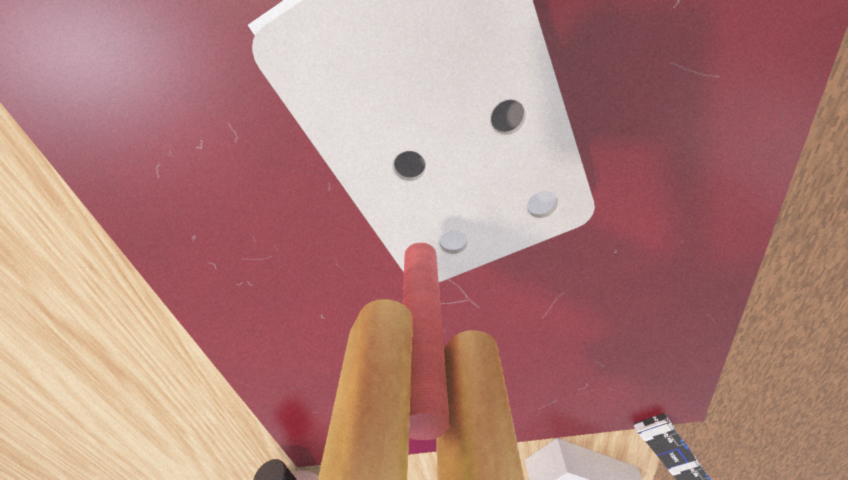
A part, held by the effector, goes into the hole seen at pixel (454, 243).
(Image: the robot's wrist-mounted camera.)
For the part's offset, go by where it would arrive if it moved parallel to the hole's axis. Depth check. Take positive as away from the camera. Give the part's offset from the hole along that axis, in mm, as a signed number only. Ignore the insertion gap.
-16

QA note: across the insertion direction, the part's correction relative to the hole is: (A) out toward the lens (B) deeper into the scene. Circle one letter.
B

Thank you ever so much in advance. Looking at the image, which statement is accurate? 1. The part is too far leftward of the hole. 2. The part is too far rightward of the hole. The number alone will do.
1

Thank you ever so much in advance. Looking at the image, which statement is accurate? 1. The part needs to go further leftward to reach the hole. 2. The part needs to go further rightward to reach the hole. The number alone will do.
2

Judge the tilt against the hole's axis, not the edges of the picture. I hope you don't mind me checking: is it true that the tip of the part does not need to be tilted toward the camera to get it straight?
Yes
